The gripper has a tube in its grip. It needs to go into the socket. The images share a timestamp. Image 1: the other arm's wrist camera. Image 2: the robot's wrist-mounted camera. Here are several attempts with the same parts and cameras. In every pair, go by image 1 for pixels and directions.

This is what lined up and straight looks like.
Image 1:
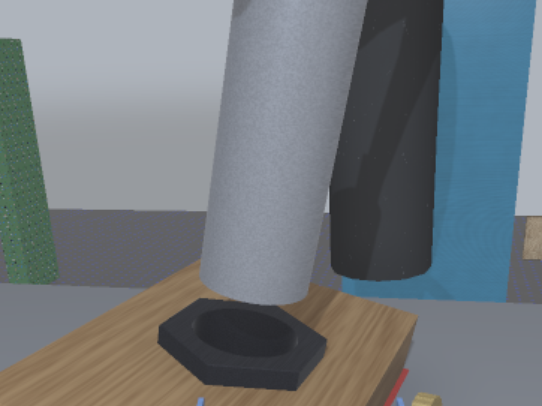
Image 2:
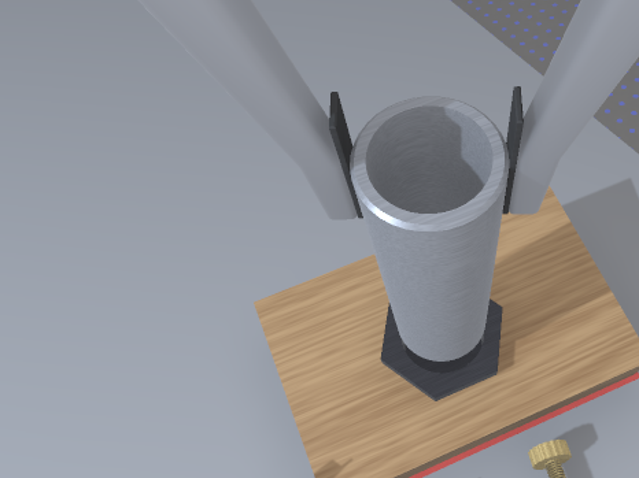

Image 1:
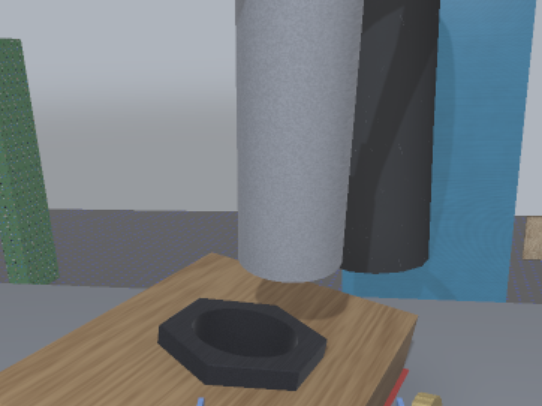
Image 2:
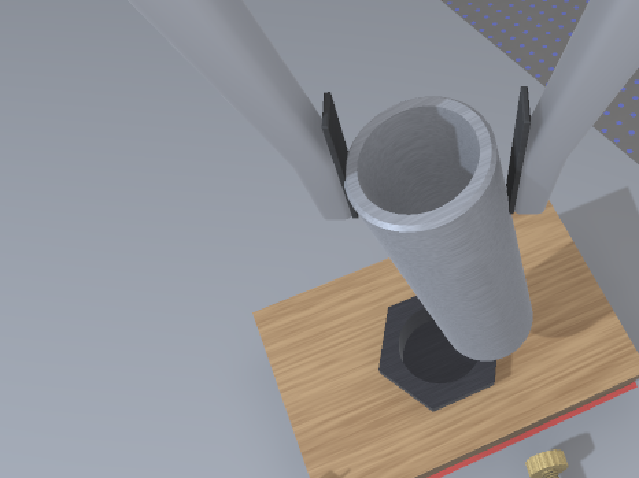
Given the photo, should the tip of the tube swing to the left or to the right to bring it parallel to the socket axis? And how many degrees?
left, 8 degrees
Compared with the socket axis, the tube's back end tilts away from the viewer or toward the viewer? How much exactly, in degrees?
toward, 8 degrees
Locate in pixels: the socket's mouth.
[245, 331]
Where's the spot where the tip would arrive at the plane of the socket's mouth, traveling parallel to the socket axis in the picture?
[278, 316]

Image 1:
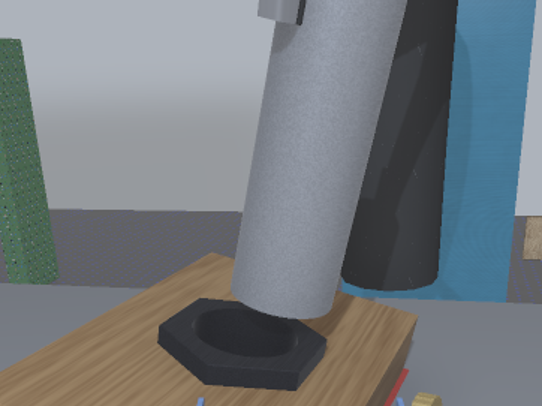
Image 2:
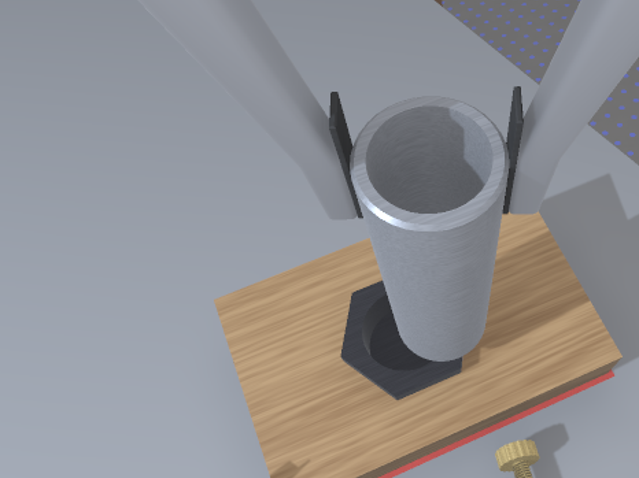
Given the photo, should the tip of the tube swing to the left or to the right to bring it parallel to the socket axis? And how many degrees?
right, 1 degree
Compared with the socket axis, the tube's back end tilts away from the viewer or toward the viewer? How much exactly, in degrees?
0 degrees
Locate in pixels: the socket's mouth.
[245, 331]
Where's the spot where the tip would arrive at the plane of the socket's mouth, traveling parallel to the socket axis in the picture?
[276, 321]

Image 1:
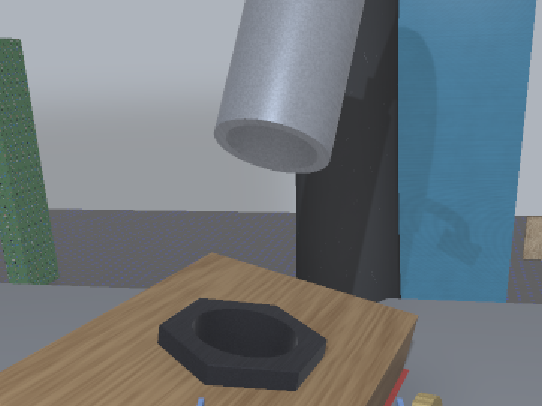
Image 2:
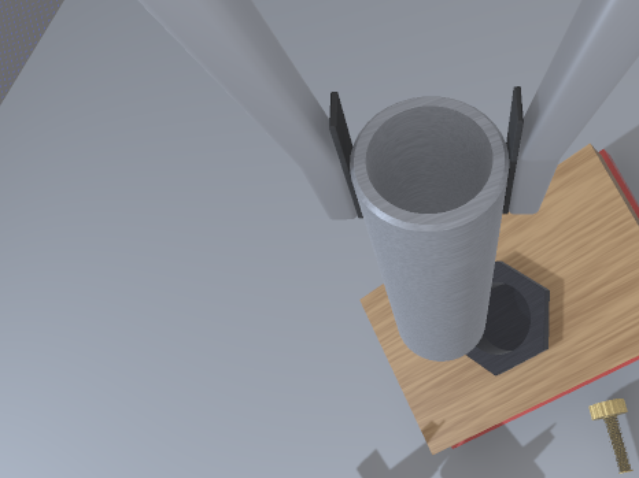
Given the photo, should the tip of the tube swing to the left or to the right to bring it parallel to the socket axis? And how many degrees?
right, 3 degrees
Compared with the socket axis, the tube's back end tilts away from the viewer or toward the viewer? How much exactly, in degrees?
away, 33 degrees
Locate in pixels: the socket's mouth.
[245, 331]
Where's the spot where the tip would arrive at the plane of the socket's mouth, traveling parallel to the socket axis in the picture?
[242, 328]

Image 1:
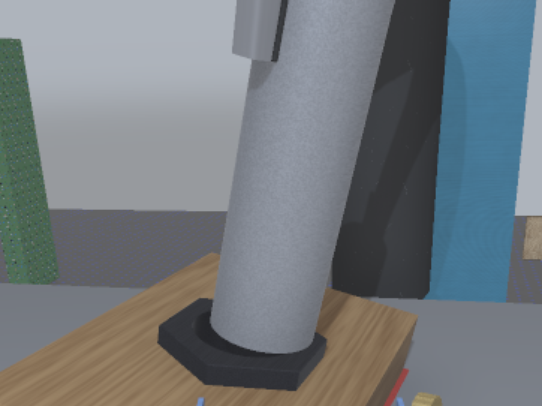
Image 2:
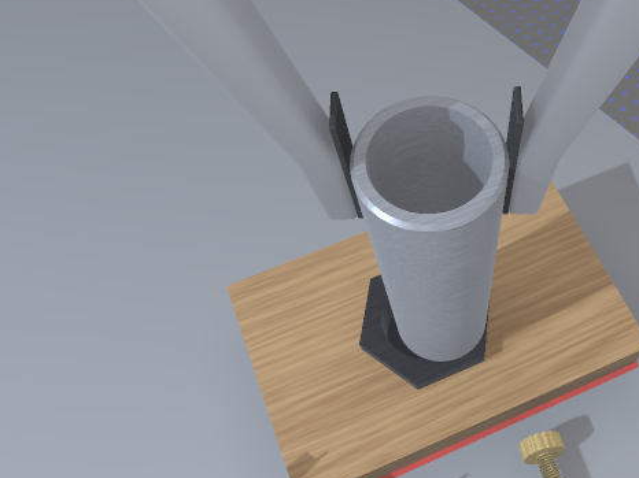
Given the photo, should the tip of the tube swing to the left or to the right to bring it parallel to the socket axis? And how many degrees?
right, 1 degree
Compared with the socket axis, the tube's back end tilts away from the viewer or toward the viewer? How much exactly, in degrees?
0 degrees
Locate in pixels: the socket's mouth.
[245, 331]
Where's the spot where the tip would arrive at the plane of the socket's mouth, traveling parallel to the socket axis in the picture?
[261, 329]

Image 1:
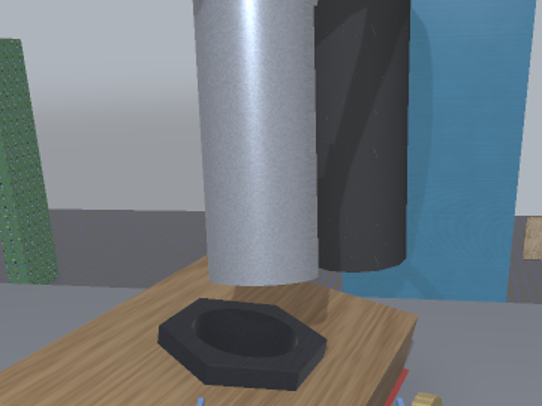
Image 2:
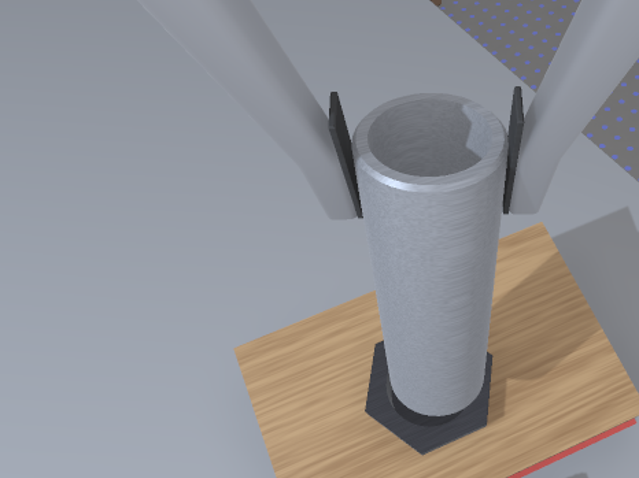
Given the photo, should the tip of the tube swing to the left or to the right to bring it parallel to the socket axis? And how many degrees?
left, 12 degrees
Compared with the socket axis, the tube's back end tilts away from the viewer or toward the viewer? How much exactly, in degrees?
away, 13 degrees
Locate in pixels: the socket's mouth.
[245, 331]
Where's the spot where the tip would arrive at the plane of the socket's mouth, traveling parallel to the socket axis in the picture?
[254, 330]
